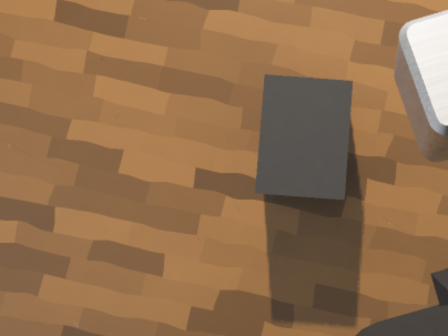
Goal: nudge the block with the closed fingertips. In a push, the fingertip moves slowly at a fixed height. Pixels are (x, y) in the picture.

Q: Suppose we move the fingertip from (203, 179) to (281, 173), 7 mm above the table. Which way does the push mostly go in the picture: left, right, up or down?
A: right

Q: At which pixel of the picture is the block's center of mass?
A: (305, 140)

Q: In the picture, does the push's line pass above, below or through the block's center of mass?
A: Below it

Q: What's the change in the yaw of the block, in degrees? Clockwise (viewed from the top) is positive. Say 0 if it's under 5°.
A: -25
